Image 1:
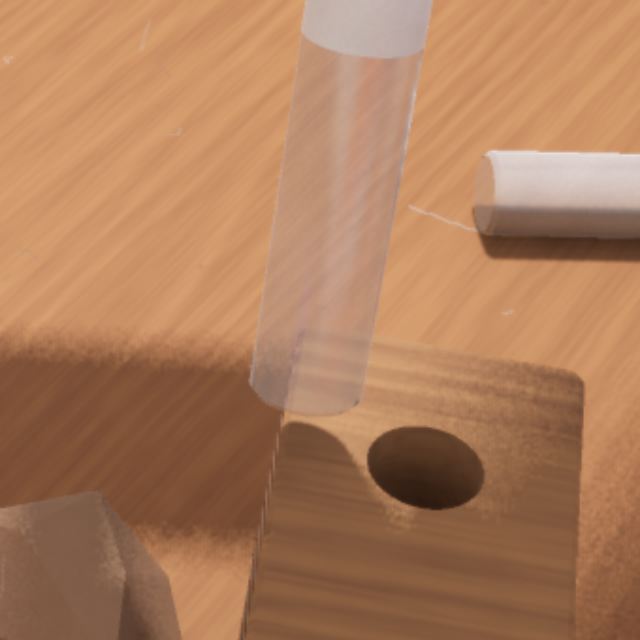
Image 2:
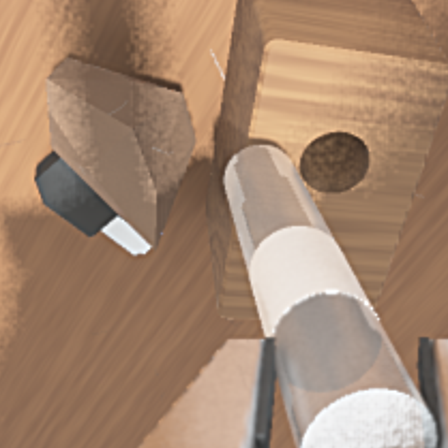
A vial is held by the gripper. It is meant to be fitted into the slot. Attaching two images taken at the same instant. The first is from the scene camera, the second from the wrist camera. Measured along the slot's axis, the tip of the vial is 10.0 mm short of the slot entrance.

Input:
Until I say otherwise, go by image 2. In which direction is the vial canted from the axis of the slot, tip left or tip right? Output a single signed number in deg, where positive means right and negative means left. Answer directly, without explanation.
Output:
-5
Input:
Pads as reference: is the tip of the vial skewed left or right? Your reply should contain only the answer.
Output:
Left
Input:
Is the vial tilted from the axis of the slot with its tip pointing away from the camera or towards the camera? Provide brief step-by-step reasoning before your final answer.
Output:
If it were straight, the vial would be seen about 34° from end-on
It's seen about 18° from end-on
Its tail end leans 34 - 18 = 16° towards the camera, so its tip points away from the camera
=> Away
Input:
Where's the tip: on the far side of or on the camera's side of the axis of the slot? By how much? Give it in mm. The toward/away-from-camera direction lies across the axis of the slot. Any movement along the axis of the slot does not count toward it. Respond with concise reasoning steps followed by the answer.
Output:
Image 2: tip at (260, 179), slot at (335, 163)
Image 1: tip at (305, 393), slot at (425, 467)
Let g be the gap along the axis, d the offset away from image 2's camera, and s the offset to the right in image 2
s ≈ -17.6 mm
In image 2 it looks -2.0 mm out along the axis: 0.56 g + 0.83 d + 0.06 s = -2.0
In image 1 it looks 5.9 mm out along the axis: 0.73 g - 0.59 d + 0.34 s = 5.9
Solving: g = 9.9 mm, d = -7.8 mm
=> 7.8 mm to the camera's side
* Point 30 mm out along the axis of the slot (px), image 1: (467, 311)
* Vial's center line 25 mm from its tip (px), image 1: (331, 232)
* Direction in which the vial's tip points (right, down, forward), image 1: [-0.09, 0.86, 0.50]
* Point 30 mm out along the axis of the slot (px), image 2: (359, 238)
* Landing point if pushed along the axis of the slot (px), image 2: (255, 155)
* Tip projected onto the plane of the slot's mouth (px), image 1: (294, 443)
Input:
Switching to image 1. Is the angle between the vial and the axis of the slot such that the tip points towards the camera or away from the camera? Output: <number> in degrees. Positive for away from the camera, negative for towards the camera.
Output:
-16
